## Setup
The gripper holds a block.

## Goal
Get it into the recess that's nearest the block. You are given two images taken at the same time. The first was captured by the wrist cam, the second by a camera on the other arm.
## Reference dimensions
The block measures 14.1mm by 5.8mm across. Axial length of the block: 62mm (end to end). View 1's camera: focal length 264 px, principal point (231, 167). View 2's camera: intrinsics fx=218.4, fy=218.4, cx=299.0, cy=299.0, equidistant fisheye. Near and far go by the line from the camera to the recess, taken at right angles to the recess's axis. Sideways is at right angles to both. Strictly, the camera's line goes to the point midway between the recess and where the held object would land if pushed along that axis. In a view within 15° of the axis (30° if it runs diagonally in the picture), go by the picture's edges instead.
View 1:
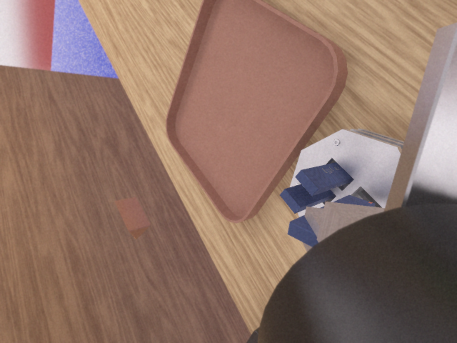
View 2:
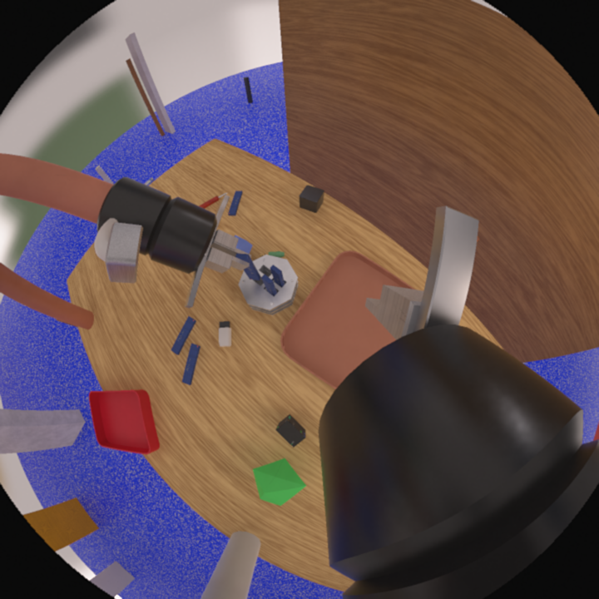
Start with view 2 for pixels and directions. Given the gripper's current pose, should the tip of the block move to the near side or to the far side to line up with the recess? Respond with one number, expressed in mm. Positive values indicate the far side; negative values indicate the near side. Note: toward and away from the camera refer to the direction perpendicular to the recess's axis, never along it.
2.1
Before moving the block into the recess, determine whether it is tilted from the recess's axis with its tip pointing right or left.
right
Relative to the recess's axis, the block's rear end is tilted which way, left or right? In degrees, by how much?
left, 2 degrees
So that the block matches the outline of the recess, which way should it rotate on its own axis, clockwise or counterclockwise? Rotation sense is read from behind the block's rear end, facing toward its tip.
clockwise
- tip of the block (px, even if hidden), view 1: (360, 203)
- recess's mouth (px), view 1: (366, 204)
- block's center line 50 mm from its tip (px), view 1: (317, 227)
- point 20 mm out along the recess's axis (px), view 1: (352, 211)
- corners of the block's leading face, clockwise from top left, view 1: (349, 195), (374, 203), (372, 212), (347, 203)
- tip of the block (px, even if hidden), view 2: (255, 278)
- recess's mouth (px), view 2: (258, 279)
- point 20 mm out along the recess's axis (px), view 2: (255, 273)
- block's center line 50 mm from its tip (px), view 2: (244, 260)
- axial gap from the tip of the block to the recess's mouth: 12.2 mm
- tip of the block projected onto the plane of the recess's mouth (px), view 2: (257, 281)
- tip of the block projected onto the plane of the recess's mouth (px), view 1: (369, 199)
